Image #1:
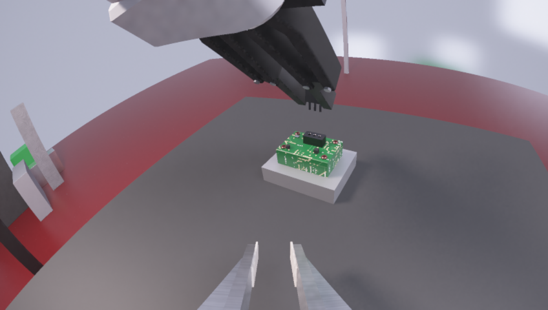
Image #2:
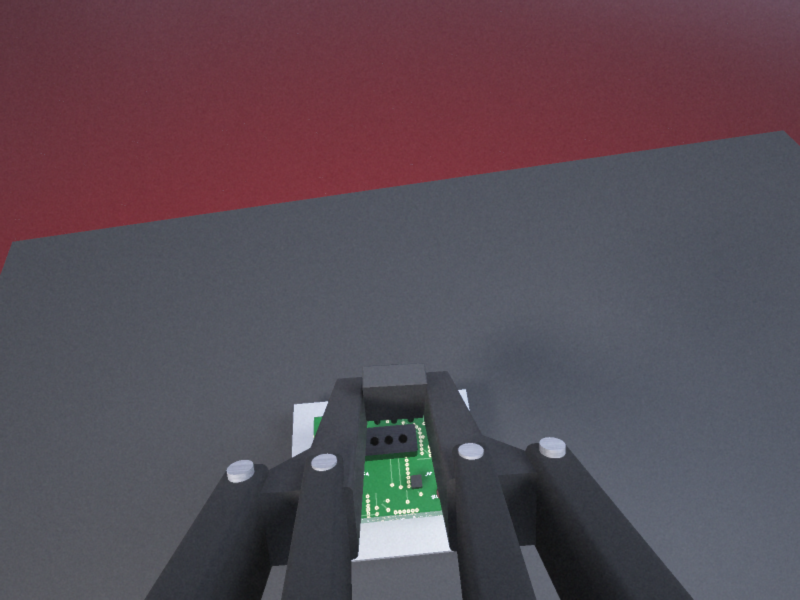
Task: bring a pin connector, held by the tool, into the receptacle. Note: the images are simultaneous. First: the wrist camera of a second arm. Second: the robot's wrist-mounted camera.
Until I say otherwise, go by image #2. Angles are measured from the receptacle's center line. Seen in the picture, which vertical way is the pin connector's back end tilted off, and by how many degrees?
Up, 6°
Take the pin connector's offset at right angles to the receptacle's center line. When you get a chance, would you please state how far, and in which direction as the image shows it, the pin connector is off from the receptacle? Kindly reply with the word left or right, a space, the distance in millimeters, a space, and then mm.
right 2.4 mm
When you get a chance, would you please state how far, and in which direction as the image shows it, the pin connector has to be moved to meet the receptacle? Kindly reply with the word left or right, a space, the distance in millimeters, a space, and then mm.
left 2.4 mm
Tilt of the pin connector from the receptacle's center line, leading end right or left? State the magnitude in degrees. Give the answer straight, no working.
1 degree left
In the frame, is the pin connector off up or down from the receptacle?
down
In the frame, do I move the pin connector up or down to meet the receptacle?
up
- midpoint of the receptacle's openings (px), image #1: (314, 135)
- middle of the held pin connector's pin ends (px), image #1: (314, 110)
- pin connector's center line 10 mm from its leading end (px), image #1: (315, 99)
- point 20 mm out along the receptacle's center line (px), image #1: (313, 115)
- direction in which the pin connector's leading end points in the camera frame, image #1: [0.04, 0.86, 0.50]
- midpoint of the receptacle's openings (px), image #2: (388, 439)
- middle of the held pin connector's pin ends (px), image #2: (394, 420)
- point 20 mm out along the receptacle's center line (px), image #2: (386, 422)
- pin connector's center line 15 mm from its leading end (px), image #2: (394, 398)
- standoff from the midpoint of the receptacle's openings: 25.8 mm
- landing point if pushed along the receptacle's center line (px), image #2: (395, 442)
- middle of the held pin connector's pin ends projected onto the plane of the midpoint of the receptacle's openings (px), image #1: (316, 136)
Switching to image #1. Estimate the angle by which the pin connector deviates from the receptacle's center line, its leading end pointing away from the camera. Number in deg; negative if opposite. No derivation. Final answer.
-5
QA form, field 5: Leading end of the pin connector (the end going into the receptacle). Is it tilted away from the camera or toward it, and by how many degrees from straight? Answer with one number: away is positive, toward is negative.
-5°
